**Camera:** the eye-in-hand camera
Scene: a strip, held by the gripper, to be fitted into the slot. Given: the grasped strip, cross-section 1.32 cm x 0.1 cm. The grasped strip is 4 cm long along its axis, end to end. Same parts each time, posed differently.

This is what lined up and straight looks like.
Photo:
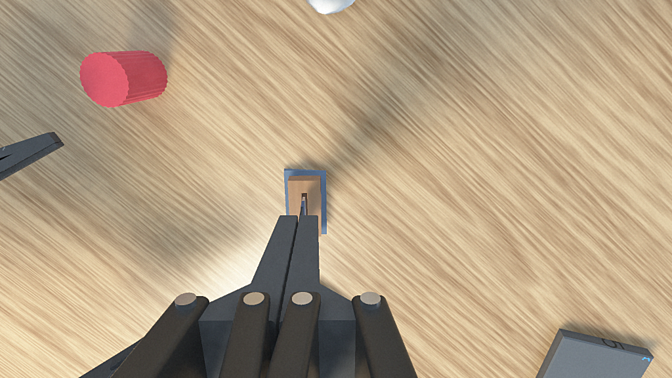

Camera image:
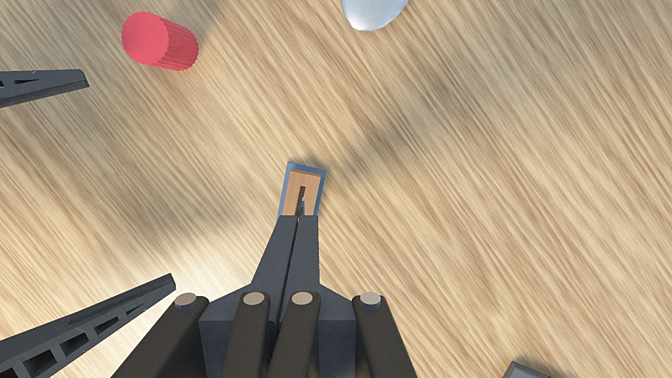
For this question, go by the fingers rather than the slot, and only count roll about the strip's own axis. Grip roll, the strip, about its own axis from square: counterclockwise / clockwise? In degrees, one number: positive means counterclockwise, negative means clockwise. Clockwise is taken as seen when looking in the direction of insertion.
0.0

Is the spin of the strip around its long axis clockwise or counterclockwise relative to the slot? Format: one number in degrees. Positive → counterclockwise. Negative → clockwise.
+12.5
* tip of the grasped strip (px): [304, 211]
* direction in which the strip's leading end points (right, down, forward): [0.00, -0.36, 0.93]

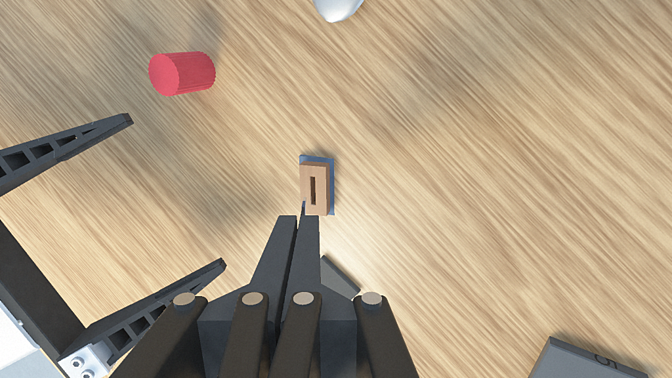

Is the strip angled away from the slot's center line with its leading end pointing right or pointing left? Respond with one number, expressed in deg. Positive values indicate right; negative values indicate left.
-15.4

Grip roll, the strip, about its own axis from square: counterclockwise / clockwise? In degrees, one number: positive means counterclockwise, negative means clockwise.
-2.8

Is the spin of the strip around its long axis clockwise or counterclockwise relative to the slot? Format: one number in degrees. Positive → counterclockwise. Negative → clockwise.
-2.8
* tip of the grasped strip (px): [304, 211]
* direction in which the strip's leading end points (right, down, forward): [0.00, -0.36, 0.93]

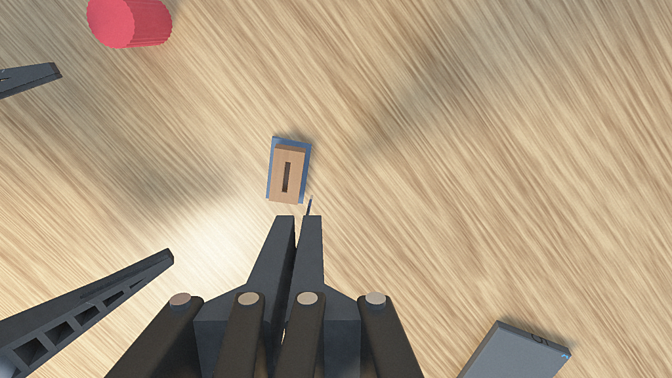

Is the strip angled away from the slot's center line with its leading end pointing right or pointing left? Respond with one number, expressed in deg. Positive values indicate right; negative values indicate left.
+3.2

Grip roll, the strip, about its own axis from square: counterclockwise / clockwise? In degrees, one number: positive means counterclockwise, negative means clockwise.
-12.1

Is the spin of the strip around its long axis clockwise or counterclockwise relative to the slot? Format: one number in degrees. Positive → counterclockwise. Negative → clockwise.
-2.3
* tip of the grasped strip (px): [309, 209]
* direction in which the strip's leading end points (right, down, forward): [0.06, -0.41, 0.91]

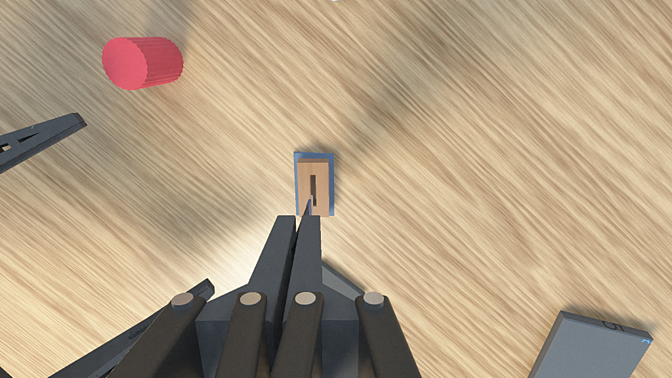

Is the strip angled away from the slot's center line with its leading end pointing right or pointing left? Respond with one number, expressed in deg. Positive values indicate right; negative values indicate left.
+3.7

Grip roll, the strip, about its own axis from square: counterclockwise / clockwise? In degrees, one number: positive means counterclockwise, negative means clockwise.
+0.1

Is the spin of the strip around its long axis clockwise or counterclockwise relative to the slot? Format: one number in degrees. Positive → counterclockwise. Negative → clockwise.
0.0
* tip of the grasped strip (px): [312, 209]
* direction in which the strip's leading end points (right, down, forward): [0.10, -0.40, 0.91]

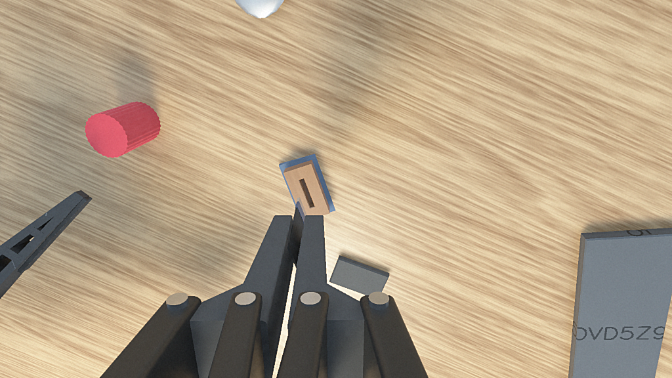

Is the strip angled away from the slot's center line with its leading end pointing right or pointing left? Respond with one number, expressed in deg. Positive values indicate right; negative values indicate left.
0.0

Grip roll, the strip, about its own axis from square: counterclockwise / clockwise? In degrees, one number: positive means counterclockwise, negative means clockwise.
+18.4

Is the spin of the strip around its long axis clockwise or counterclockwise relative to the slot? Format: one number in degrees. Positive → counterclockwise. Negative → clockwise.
0.0
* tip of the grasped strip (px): [304, 211]
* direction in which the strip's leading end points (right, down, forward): [0.00, -0.36, 0.93]

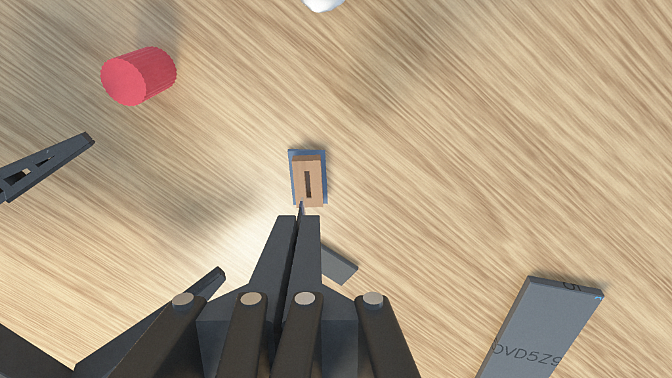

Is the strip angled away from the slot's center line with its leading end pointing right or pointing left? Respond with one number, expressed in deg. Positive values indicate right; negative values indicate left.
+1.9

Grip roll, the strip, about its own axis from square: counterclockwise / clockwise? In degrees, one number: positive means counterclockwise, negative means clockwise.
+5.8

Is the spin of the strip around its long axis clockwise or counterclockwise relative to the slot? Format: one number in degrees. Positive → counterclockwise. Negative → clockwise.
+3.9
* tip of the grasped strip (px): [304, 211]
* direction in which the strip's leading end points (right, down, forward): [0.00, -0.36, 0.93]

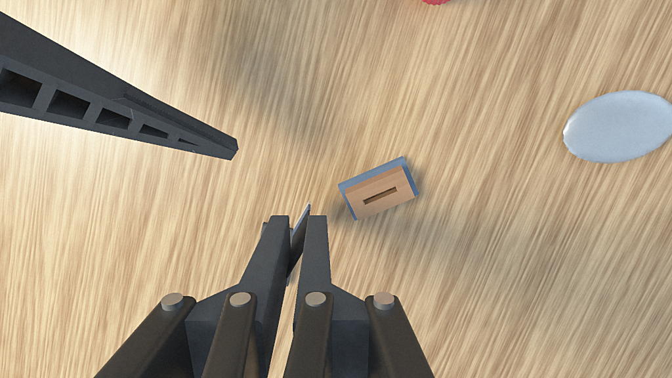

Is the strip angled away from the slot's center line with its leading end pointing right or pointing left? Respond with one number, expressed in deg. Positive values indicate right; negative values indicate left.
-2.1

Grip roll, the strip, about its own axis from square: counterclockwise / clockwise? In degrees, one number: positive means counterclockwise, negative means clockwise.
-29.6

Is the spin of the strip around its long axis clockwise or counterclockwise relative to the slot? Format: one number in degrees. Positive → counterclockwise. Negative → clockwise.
+35.4
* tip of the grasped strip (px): [302, 214]
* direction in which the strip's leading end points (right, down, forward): [-0.03, -0.32, 0.95]
